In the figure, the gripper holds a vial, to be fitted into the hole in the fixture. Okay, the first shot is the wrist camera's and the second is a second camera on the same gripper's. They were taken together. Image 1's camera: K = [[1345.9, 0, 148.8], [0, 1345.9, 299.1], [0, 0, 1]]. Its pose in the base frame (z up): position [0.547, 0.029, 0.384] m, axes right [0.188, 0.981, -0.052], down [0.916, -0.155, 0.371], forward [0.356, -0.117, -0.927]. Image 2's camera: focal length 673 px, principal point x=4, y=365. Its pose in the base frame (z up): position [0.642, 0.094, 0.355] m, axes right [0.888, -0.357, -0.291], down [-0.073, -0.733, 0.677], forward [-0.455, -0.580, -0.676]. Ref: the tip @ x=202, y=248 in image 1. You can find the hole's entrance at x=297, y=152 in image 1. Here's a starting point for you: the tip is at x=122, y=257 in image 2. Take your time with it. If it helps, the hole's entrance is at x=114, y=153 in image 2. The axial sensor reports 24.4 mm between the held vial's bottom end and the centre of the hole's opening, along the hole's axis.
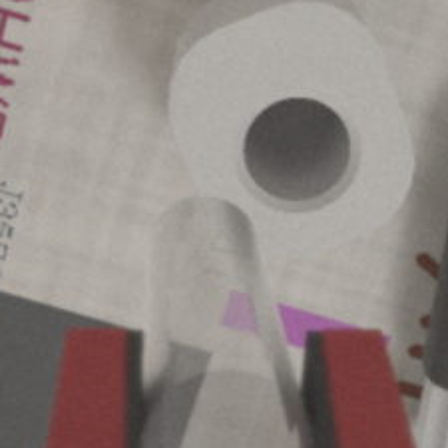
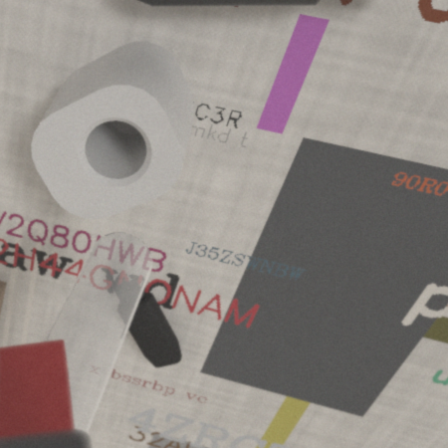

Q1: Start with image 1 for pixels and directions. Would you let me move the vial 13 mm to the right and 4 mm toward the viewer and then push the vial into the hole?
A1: Not yet. Tilt the vial's rear end 3.1° to the left and 3.4° away from the viewer, pivoting on its tip. Then make that move, and guide it straight in.
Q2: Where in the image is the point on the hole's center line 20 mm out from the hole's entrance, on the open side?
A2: x=305, y=197
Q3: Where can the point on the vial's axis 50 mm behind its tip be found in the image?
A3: x=222, y=412
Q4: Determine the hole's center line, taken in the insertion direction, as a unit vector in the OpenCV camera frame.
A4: [0.05, -0.37, 0.93]
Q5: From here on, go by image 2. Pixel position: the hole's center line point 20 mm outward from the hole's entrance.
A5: x=97, y=196
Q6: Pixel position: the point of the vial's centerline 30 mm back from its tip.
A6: x=84, y=341
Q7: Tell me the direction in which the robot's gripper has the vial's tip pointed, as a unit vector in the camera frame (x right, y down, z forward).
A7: [0.36, -0.63, 0.68]
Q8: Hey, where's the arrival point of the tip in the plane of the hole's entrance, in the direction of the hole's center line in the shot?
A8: x=139, y=200
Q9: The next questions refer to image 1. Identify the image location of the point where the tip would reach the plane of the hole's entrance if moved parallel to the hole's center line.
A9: x=205, y=188
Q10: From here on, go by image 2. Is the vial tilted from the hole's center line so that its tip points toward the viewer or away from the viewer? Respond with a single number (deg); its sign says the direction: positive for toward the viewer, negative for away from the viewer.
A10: -1.3
